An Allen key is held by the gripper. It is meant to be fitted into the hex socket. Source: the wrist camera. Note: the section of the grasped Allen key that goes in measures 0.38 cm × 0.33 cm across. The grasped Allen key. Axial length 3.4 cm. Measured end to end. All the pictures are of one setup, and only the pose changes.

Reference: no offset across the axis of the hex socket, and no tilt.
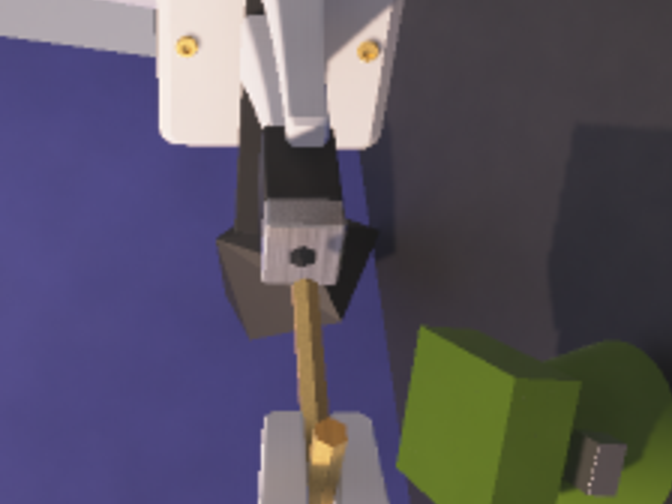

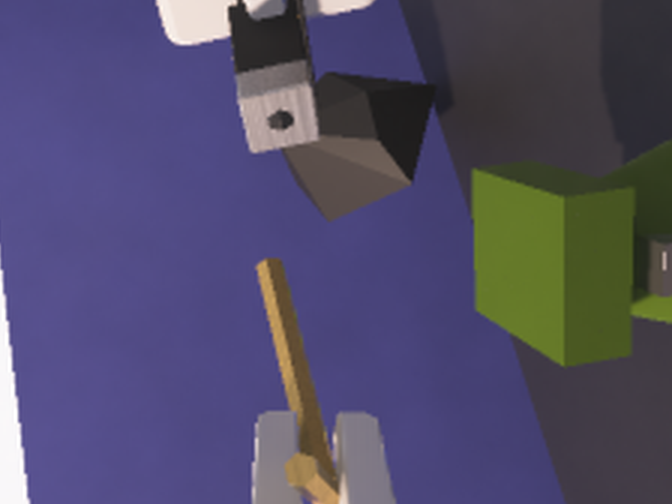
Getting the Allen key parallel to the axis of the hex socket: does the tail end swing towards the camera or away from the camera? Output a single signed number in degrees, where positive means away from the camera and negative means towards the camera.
-9
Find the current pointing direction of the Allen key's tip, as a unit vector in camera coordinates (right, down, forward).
[-0.17, -0.85, 0.49]
